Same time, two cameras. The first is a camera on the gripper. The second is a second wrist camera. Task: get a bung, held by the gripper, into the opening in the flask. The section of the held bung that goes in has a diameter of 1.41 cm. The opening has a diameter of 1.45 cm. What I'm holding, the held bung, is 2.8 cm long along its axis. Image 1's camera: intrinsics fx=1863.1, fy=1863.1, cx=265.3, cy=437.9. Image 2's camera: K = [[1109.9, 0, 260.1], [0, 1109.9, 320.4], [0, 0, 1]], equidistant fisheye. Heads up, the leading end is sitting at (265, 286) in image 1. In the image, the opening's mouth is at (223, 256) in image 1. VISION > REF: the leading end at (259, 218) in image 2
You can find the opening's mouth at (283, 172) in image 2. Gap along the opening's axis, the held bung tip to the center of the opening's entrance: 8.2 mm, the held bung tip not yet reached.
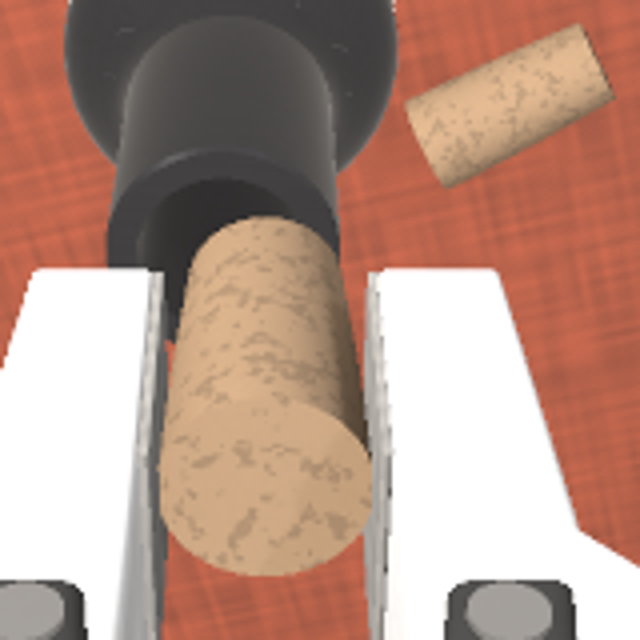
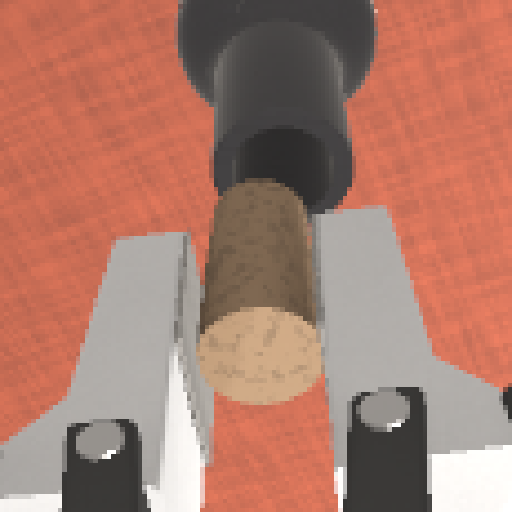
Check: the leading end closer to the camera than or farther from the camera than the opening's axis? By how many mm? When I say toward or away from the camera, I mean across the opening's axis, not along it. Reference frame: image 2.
2 mm farther
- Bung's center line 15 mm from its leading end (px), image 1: (265, 387)
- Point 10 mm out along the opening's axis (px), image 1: (220, 316)
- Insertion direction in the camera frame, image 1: [0.00, -0.56, 0.83]
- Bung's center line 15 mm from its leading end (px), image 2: (260, 287)
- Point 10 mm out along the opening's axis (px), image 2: (284, 212)
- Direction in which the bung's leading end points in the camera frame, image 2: [-0.01, -0.64, 0.77]
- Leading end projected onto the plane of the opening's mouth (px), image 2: (259, 185)
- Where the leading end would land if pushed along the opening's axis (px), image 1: (265, 238)
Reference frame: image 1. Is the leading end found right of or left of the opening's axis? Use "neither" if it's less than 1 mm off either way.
Right
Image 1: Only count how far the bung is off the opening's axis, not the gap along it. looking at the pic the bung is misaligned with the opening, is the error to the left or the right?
to the right
